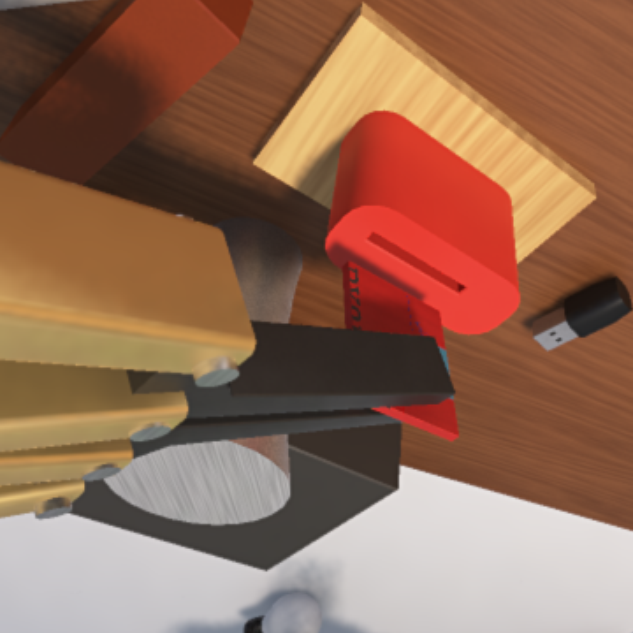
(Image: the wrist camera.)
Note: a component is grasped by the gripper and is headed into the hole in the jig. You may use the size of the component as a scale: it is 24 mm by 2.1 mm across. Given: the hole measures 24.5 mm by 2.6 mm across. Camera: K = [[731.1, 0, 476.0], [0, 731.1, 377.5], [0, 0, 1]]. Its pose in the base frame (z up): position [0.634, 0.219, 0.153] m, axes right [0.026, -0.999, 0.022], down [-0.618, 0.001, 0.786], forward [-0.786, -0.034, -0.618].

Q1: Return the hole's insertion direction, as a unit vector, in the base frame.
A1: [0.00, 0.00, -1.00]

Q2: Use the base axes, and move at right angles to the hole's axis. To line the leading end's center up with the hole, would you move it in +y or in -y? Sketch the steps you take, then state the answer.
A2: Move right ≈ 4.8 mm, along [-0.09, -1.00, 0.00]
Move away from the camera ≈ 1.1 mm, along [-1.00, 0.09, 0.00]
y: 4.8 × -1.0 + 1.1 × 0.09 = -4.7 mm
Answer: -y

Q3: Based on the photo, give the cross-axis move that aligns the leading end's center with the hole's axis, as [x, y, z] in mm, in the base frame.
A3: [-1.5, -4.7, 0.0]

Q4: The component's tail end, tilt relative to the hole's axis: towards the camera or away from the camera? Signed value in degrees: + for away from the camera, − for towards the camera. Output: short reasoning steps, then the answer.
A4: If it were straight, the component would be seen about 45° from end-on
It's seen about 46° from end-on
Its tail end leans 46 - 45 = 1° away from the camera, so its leading end points towards the camera
Answer: 1

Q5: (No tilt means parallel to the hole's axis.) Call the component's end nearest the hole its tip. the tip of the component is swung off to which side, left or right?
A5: left

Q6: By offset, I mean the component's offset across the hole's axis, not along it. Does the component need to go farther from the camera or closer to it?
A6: Farther from the camera, by 1.1 mm.

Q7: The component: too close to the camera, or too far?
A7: Too close

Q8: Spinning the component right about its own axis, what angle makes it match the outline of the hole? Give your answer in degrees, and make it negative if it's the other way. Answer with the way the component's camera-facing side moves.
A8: -5

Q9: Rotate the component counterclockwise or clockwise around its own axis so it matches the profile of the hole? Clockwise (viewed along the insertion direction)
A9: Counterclockwise

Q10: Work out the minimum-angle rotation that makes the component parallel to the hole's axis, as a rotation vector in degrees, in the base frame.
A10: [-7, 1, 0]

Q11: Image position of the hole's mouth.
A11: [417, 265]

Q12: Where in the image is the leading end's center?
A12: [393, 289]

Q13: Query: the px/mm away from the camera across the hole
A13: 3.5

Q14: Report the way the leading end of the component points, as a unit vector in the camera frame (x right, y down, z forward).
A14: [-0.14, -0.79, 0.59]

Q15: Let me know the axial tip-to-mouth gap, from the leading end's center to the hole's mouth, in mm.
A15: 8.7 mm
